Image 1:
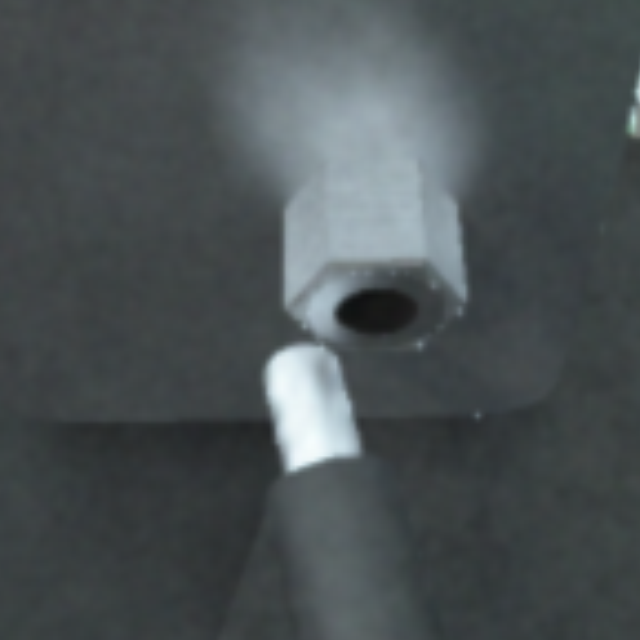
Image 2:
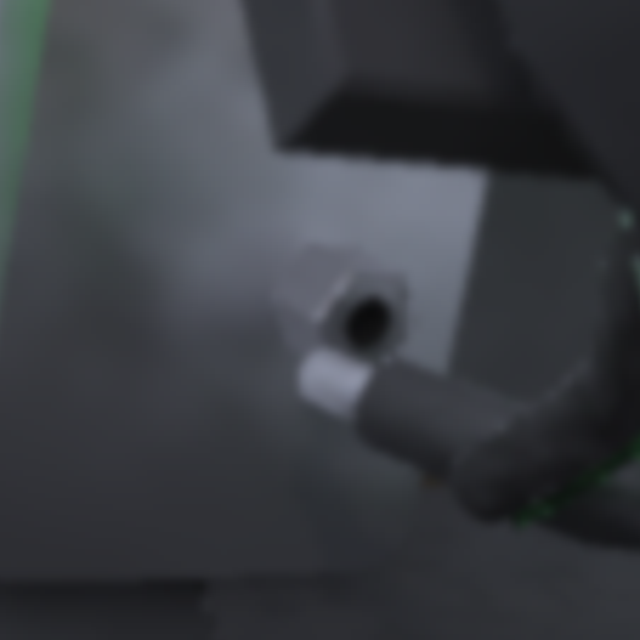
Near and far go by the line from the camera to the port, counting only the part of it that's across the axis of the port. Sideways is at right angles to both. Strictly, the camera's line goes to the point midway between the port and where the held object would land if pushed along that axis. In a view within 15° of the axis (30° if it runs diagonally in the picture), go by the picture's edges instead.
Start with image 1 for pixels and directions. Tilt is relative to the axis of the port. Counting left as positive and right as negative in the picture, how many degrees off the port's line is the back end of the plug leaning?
-11.6°
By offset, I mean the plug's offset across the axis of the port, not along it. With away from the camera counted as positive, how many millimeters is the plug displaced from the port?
5 mm
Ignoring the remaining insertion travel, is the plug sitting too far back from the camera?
Yes.
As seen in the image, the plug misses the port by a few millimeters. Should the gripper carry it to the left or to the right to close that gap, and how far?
To the right, 6 mm
